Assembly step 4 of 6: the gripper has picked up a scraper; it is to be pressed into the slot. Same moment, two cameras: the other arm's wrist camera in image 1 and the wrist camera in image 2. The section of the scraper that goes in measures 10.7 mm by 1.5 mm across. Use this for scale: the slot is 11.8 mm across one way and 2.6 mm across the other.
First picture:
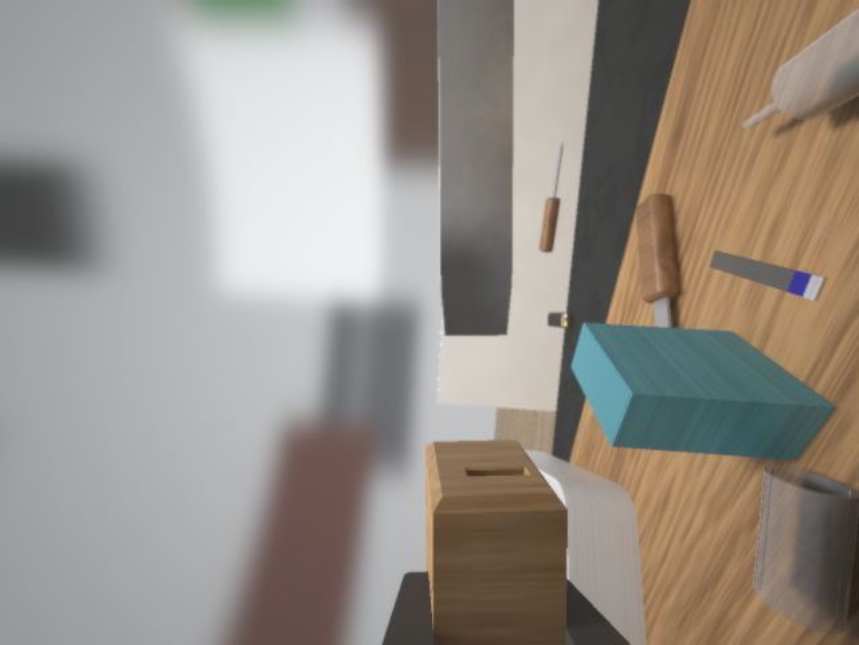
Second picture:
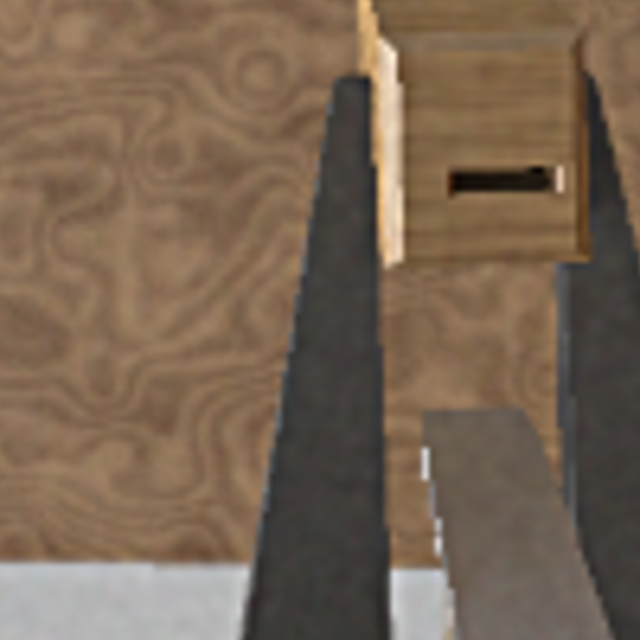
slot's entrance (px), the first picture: (496, 471)
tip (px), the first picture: (475, 335)
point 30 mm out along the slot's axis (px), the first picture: (497, 320)
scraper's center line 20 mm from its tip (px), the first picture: (475, 201)
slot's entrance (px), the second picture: (504, 181)
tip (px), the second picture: (472, 411)
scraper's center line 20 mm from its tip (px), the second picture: (497, 503)
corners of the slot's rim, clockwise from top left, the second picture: (451, 171), (556, 167), (557, 190), (452, 194)
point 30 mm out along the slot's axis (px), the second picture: (542, 259)
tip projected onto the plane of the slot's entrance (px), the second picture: (446, 313)
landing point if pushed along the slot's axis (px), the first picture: (475, 518)

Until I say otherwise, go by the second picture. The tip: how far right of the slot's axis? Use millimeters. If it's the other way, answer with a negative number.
-11.1

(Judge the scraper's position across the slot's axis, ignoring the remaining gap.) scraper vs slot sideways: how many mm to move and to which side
11.1 mm, right

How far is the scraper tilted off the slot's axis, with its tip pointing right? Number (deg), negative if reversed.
0.0

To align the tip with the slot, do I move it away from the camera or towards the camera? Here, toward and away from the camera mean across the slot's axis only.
towards

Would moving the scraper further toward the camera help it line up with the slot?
Yes
